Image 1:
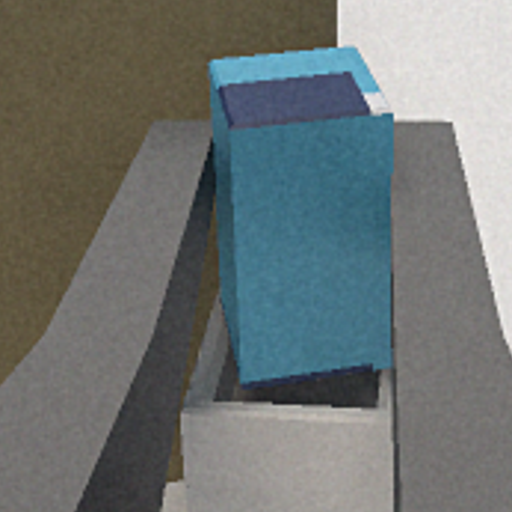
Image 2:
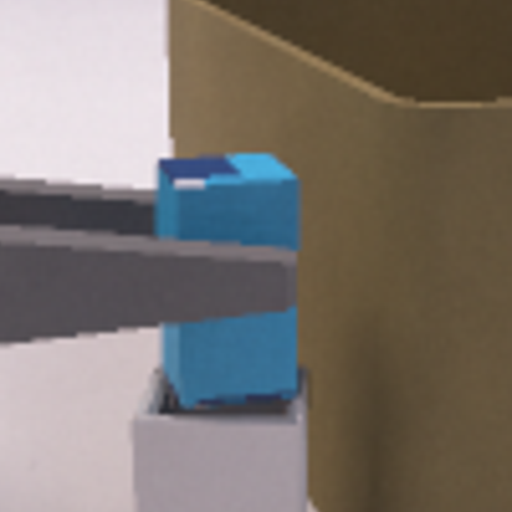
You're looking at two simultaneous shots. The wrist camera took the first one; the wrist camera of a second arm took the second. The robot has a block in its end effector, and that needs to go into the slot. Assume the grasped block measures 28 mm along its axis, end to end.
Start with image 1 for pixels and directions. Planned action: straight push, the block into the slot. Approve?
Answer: Not yet. Twist the block 18° clockwise, as seen from its tail end. Then slide it straight in.
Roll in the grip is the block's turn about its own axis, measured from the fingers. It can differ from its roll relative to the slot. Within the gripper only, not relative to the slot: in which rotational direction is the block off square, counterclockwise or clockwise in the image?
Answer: Counterclockwise
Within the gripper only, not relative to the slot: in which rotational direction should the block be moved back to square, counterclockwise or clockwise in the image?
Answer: Clockwise
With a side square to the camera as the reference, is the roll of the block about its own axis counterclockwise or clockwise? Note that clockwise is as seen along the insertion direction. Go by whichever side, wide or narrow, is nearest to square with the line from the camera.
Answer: counterclockwise
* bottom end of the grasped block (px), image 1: (303, 337)
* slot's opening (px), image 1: (304, 347)
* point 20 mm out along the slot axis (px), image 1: (299, 167)
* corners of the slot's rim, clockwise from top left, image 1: (239, 298), (387, 304), (376, 402), (212, 394)
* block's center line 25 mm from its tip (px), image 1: (297, 107)
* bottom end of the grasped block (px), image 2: (227, 385)
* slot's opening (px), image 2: (223, 391)
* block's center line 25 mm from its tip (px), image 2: (224, 188)
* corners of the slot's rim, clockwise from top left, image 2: (171, 370), (288, 371), (280, 414), (154, 412)
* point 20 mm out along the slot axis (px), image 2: (220, 237)
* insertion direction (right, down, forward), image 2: [0.04, 0.91, 0.42]
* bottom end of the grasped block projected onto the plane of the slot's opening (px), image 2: (227, 391)
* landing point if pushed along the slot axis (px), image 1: (304, 344)
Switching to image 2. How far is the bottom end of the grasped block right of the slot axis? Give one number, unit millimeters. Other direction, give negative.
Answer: 0
